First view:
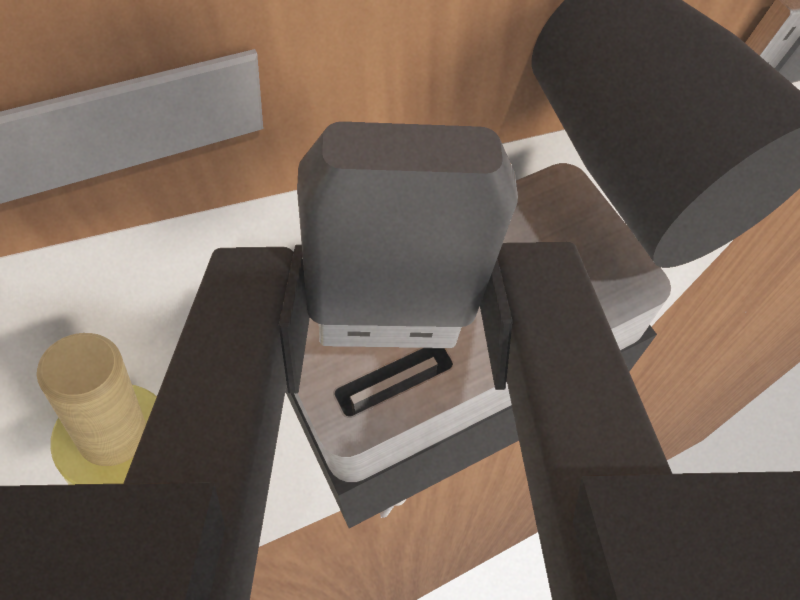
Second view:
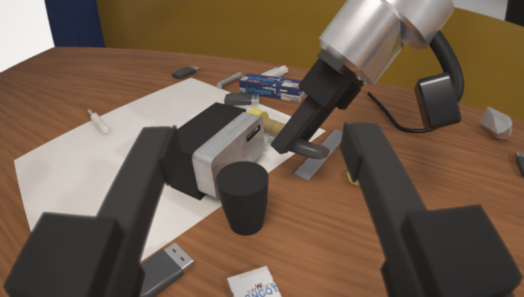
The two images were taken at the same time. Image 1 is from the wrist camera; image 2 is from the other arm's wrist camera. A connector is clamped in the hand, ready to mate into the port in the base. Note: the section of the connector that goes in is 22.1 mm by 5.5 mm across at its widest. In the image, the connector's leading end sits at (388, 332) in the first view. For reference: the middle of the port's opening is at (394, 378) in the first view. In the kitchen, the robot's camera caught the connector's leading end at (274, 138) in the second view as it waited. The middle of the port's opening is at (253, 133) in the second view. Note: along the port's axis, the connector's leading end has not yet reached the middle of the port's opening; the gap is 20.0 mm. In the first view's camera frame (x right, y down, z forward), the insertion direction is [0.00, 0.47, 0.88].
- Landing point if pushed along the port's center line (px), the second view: (254, 133)
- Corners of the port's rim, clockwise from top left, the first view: (332, 390), (439, 340), (455, 366), (346, 419)
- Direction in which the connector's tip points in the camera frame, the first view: [-0.07, 0.48, 0.88]
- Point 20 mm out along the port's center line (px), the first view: (393, 332)
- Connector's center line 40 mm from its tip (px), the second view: (319, 152)
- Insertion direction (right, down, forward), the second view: [-0.87, -0.26, 0.41]
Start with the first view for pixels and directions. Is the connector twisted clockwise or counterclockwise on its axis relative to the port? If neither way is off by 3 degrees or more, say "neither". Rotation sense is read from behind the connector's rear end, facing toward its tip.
Clockwise
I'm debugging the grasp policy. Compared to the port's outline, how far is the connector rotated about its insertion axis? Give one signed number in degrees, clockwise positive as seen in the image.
26°
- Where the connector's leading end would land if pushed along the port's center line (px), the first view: (389, 378)
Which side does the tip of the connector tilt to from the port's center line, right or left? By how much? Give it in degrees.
Left, 4 degrees
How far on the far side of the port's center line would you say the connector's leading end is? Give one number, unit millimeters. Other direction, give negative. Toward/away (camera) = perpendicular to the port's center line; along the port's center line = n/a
0.0
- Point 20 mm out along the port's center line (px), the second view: (274, 138)
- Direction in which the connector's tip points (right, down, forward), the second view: [-0.84, -0.27, 0.47]
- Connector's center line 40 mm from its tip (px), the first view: (408, 177)
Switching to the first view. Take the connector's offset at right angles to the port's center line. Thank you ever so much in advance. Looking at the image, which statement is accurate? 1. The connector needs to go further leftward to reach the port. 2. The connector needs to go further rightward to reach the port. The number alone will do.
2
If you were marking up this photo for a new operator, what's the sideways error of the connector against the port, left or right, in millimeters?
Left, 1.0 mm
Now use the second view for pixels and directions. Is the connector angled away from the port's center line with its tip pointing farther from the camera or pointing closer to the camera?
Farther
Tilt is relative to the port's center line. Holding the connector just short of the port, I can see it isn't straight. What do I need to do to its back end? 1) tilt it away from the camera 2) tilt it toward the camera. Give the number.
1
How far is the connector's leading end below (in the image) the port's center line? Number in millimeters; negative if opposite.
-0.2
